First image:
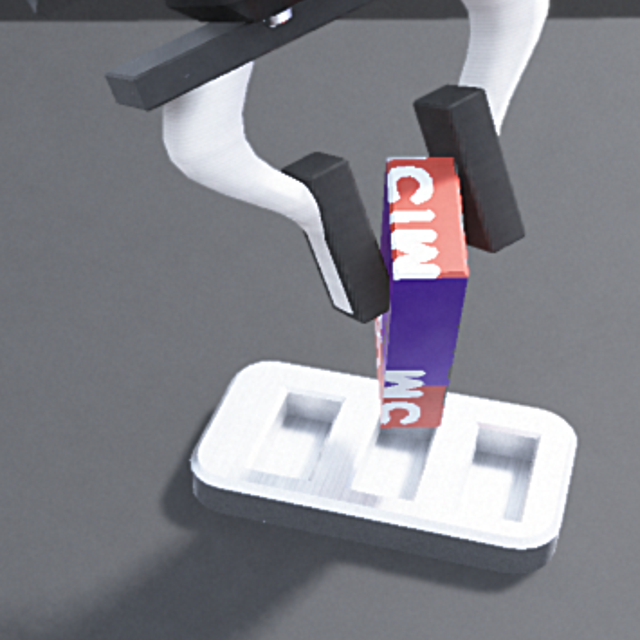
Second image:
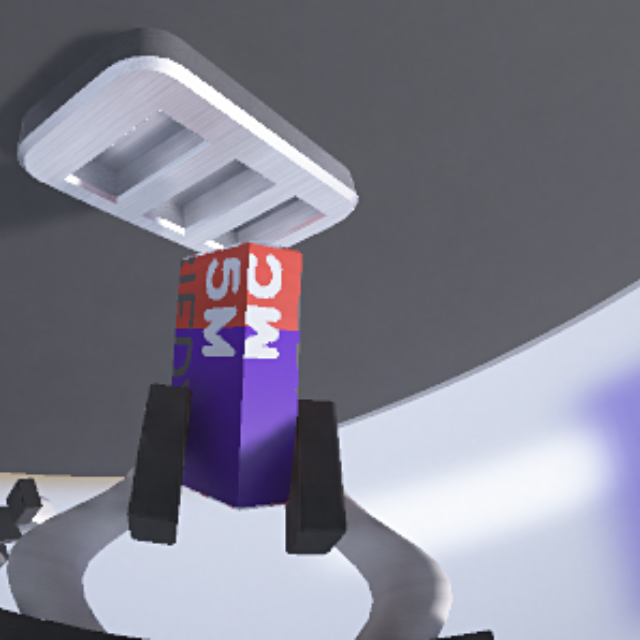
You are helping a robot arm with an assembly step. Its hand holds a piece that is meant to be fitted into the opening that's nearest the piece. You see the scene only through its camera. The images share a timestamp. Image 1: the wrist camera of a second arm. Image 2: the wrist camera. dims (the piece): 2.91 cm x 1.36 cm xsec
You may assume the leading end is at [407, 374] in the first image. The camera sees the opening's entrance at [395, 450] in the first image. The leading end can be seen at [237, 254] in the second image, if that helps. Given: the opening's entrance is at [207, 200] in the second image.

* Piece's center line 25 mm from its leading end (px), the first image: [414, 309]
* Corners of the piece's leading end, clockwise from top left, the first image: [378, 325], [429, 324], [437, 425], [383, 426]
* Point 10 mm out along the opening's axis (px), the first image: [397, 417]
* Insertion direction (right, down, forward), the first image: [0.00, 0.72, 0.69]
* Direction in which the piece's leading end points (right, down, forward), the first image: [0.02, 0.46, 0.89]
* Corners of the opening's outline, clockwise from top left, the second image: [146, 215], [235, 162], [271, 184], [184, 232]
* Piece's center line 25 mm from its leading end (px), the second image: [231, 363]
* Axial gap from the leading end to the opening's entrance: 17.8 mm
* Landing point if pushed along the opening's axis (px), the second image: [227, 190]
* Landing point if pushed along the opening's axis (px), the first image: [402, 433]

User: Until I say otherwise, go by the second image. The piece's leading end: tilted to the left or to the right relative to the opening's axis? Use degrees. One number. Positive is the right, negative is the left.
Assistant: +12

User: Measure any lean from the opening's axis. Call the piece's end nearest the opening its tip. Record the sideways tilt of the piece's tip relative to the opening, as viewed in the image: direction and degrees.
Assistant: Right, 12°

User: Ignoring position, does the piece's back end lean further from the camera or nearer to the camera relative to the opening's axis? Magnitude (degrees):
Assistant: Further, 15 deg

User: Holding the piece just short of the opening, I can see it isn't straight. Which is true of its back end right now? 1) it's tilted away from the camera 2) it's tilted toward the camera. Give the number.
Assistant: 1

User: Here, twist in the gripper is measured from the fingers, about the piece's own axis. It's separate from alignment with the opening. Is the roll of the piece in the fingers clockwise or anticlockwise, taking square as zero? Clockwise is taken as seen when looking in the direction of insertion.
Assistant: Clockwise

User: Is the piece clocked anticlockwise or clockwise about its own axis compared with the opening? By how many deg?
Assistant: Anticlockwise, 17 deg

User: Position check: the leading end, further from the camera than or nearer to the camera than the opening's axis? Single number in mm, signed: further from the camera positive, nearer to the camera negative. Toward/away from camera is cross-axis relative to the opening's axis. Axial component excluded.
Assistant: -3.6

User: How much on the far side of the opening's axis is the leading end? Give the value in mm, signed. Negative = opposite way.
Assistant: -3.6

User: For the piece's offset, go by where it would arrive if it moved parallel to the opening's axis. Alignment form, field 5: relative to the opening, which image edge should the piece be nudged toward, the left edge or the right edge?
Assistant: Left edge

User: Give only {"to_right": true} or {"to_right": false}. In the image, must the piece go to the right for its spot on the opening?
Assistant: {"to_right": false}

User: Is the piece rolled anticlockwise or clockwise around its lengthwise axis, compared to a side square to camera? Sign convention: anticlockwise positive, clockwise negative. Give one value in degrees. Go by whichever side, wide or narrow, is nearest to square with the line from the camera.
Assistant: -33

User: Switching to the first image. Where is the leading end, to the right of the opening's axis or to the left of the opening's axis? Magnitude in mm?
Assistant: Right, 1.4 mm

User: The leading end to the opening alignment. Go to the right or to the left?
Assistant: Left
